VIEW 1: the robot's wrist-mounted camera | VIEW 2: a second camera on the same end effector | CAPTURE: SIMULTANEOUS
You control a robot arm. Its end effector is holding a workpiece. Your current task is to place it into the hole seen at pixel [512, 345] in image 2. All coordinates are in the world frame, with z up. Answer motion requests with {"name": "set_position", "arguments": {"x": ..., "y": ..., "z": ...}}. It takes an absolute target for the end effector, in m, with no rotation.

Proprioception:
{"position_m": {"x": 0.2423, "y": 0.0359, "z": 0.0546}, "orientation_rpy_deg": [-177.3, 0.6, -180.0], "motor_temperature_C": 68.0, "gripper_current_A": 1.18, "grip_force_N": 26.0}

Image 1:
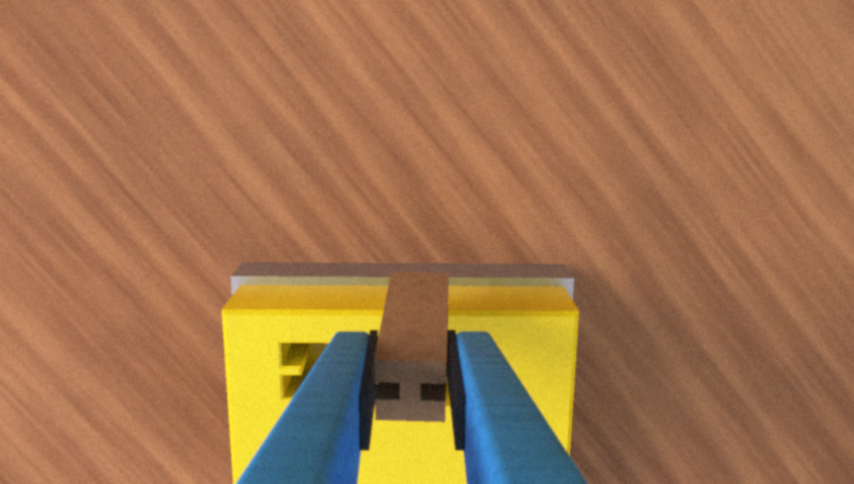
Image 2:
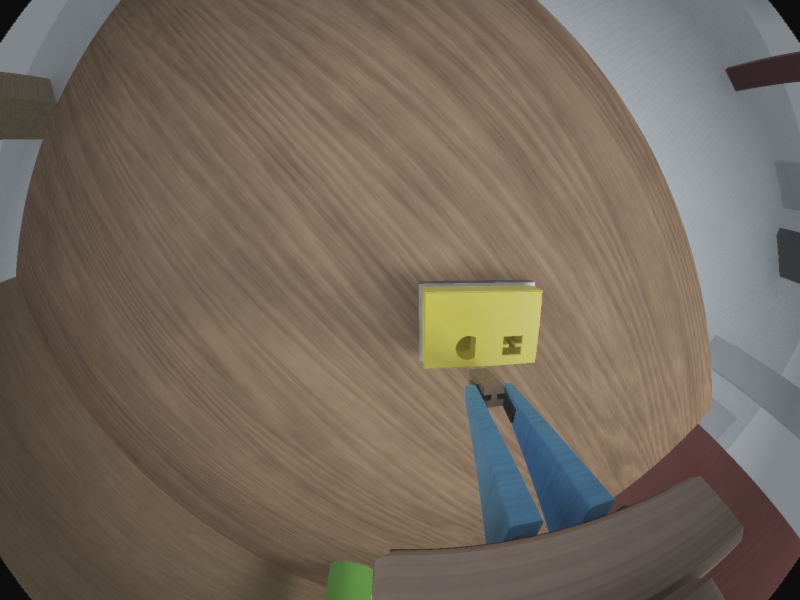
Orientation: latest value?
[-177.3, 0.6, -180.0]
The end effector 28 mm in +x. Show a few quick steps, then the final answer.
Now at {"x": 0.2423, "y": 0.0359, "z": 0.0546}
Move by {"x": 0.0280, "y": 0.0000, "z": 0.0000}
x: 0.2423 + 0.0280 = 0.2703
y: 0.0359 + 0.0000 = 0.0359
z: 0.0546 + 0.0000 = 0.0546
Answer: {"name": "set_position", "arguments": {"x": 0.2703, "y": 0.0359, "z": 0.0546}}
